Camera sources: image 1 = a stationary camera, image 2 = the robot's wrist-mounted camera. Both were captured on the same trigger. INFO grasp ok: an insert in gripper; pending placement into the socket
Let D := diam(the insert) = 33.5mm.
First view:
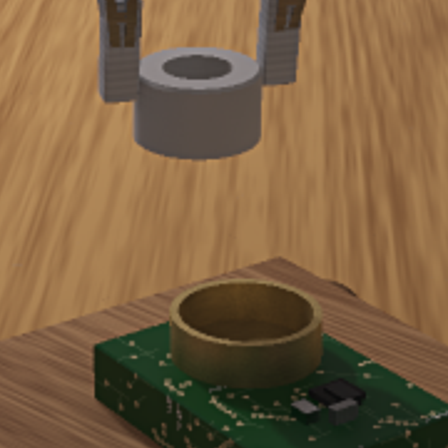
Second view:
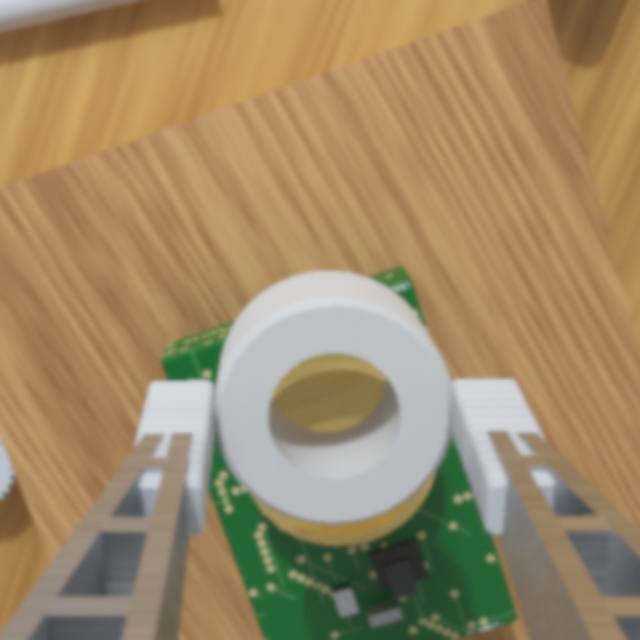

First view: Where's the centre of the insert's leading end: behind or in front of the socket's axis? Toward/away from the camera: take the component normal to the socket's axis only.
Behind
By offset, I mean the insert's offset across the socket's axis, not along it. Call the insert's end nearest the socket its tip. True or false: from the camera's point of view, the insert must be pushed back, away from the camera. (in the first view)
False
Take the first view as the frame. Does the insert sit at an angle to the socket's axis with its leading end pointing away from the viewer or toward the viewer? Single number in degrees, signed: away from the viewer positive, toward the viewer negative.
+2
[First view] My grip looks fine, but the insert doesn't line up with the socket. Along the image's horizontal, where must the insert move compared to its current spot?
To the right of it.
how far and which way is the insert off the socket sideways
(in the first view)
13.0 mm left
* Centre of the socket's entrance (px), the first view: [245, 311]
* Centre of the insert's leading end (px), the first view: [196, 135]
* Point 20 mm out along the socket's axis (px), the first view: [246, 240]
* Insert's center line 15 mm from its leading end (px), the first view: [197, 81]
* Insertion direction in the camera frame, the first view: [0.04, 0.94, 0.35]
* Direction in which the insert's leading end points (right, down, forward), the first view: [0.03, 0.93, 0.38]
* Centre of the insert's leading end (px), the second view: [327, 376]
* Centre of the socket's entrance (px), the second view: [339, 454]
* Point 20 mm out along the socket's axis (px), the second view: [346, 491]
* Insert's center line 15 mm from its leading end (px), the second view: [332, 407]
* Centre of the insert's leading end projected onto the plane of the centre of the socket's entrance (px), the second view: [316, 322]
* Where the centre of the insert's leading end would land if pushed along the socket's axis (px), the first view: [196, 271]
